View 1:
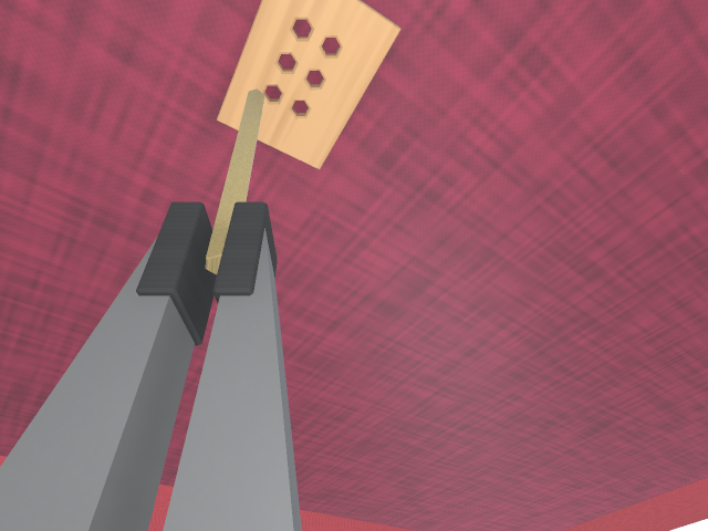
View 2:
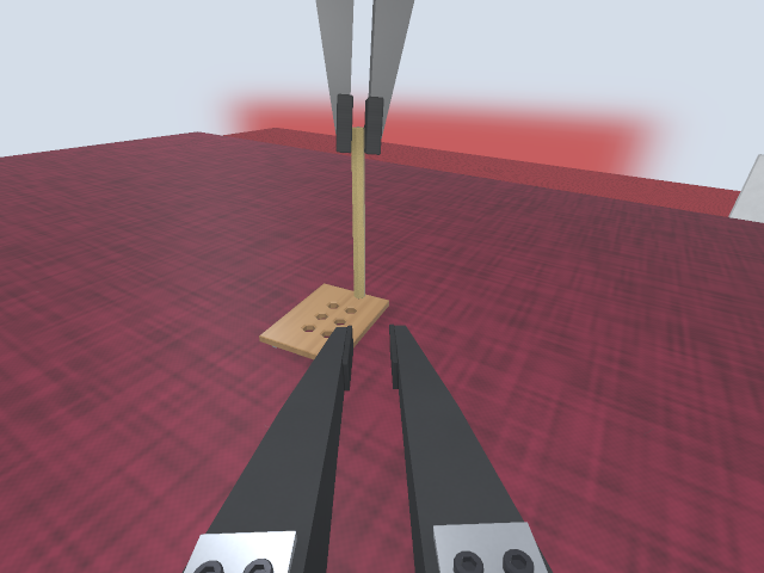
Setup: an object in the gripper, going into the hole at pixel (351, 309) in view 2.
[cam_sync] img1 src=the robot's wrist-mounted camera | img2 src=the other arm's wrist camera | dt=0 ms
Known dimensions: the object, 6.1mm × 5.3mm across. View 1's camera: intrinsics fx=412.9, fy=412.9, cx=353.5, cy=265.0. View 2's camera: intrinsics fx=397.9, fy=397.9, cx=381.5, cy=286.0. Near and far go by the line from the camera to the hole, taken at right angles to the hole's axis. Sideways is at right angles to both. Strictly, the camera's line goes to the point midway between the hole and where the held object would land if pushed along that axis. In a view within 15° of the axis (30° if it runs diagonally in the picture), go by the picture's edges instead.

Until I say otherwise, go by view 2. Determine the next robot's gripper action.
Swing the object's tail end 2.6° nearer to the camera, pivoting on its leading end. Twist it 15.1° clockwise, as seen from its tail end. Shift the object 5 mm to the left and 2 mm further from the camera. Then push it straight in.
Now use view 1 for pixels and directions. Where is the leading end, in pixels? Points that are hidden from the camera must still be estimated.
(256, 97)
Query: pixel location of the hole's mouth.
(272, 94)
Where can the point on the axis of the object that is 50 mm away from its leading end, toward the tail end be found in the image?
(238, 177)
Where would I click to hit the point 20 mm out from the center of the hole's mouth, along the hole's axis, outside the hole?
(268, 116)
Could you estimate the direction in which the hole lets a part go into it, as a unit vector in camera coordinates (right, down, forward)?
[-0.07, -0.66, 0.75]
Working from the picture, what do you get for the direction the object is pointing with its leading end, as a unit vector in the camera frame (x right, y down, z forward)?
[-0.08, -0.69, 0.72]
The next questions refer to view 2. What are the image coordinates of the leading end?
(359, 296)
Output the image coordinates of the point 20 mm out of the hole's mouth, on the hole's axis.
(350, 276)
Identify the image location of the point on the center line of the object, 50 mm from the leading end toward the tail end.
(358, 201)
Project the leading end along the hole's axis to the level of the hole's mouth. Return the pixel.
(359, 312)
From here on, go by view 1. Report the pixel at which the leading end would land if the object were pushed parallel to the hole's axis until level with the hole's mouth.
(259, 87)
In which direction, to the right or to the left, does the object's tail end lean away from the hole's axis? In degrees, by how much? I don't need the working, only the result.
Right, 1.6°
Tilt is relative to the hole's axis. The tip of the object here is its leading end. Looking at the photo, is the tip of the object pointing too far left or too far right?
It's pointing too far left.
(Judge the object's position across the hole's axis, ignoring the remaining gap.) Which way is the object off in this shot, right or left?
It's off to the left.
